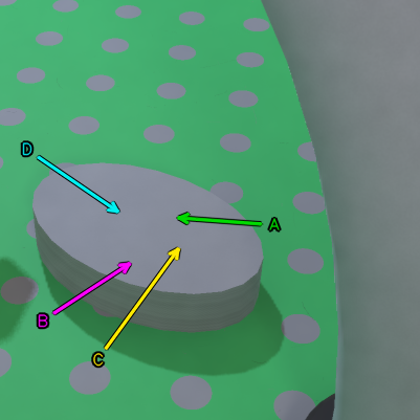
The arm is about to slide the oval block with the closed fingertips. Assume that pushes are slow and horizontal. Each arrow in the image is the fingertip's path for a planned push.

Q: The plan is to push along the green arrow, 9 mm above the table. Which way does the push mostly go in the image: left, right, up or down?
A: left

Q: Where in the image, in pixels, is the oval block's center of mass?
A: [144, 243]

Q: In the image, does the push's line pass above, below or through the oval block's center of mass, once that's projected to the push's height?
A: Above it

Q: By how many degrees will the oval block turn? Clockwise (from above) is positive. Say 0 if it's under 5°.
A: -12
